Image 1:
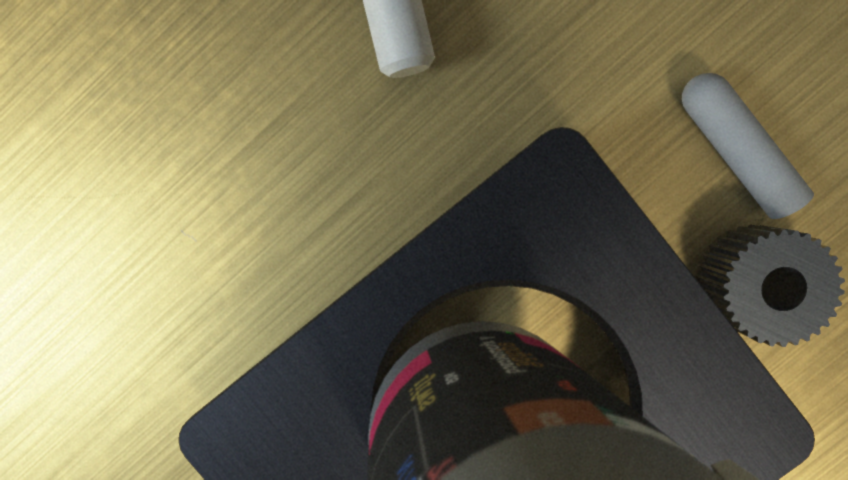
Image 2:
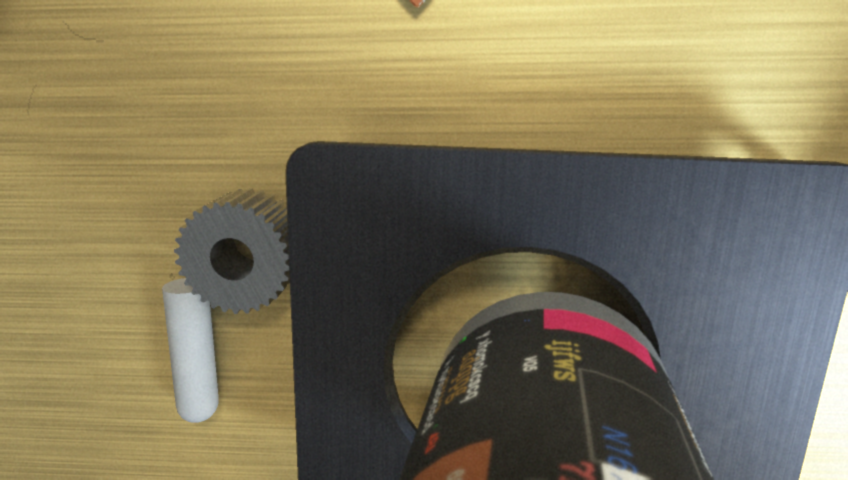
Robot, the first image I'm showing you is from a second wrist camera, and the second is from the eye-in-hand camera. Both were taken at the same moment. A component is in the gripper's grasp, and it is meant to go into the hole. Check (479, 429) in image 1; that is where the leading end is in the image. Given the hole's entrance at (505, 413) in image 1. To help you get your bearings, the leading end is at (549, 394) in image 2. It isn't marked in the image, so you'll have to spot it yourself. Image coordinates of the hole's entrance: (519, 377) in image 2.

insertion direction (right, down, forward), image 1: [0.03, -0.09, 1.00]
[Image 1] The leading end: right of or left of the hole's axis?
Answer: left
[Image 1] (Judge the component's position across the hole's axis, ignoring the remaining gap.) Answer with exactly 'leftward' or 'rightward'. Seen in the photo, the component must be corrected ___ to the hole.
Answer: rightward
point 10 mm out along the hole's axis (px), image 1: (510, 431)
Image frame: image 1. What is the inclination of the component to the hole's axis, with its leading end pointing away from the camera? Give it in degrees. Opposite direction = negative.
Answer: 1
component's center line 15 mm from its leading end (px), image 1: (492, 455)
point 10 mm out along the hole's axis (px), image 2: (523, 400)
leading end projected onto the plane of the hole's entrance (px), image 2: (547, 387)
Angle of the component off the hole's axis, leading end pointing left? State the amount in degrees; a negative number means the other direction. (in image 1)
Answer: 7
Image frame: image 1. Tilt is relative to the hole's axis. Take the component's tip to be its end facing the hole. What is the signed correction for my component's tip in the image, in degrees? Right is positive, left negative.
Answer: 7°
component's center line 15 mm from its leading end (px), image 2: (550, 430)
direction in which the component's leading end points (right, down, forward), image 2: [0.19, -0.24, 0.95]
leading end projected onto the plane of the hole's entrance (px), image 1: (478, 423)
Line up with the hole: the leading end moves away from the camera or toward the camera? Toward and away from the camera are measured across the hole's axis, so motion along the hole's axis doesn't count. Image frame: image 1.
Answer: toward
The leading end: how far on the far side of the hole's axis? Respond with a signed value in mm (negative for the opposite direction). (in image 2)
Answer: 4.0
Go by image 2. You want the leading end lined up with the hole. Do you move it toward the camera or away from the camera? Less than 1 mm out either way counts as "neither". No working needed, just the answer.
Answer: toward
